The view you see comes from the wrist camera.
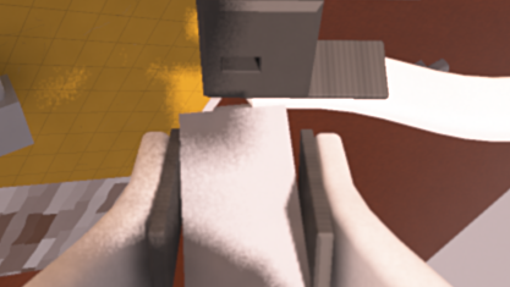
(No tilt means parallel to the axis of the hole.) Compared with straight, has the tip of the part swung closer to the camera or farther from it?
farther
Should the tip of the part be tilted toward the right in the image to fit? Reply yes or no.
yes
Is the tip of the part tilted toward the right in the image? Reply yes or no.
no
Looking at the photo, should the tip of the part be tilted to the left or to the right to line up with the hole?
To the right.
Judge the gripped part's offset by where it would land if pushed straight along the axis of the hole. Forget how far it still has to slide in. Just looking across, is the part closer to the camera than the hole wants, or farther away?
closer
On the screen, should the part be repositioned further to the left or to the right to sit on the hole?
It should be repositioned further to the right.
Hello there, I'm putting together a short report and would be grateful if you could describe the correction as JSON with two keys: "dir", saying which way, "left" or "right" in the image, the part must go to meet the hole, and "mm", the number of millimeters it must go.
{"dir": "right", "mm": 2}
